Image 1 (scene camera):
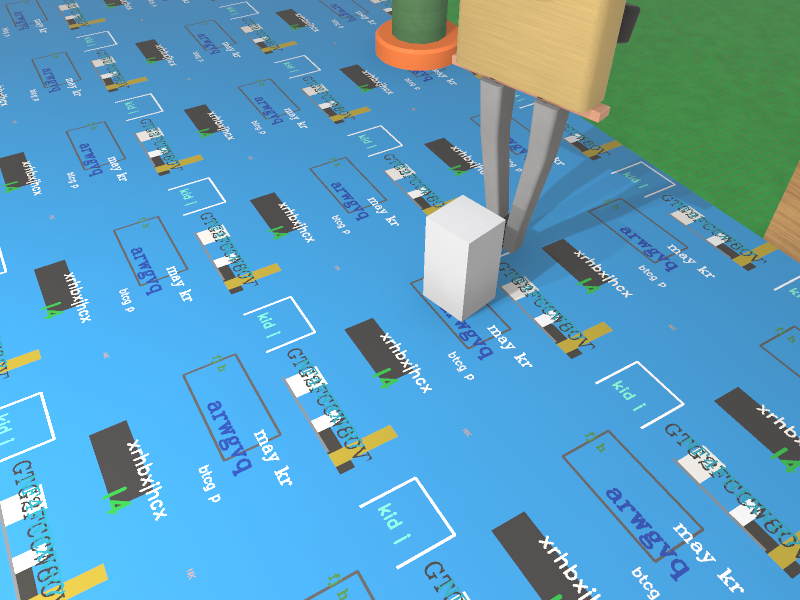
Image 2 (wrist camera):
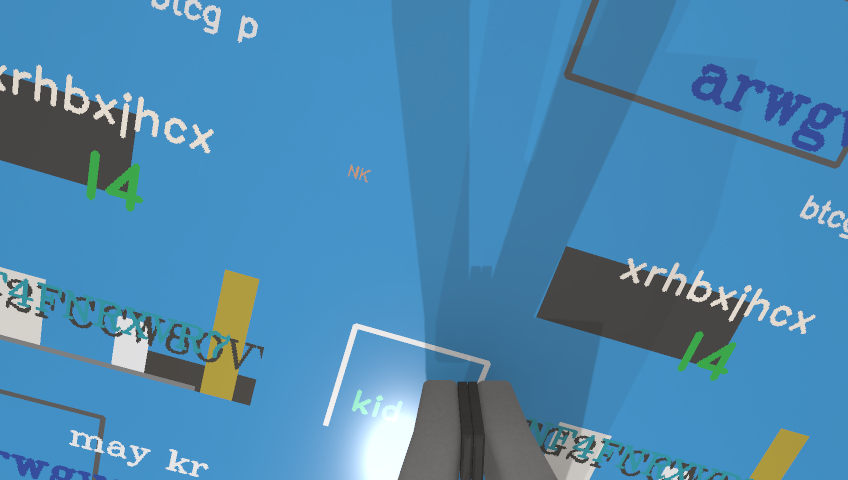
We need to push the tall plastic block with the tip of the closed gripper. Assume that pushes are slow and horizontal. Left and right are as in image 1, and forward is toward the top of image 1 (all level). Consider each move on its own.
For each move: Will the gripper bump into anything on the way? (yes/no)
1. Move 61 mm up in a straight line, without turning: no
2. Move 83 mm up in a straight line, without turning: no
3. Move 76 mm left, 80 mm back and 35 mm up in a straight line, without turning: yes
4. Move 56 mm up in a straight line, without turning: no
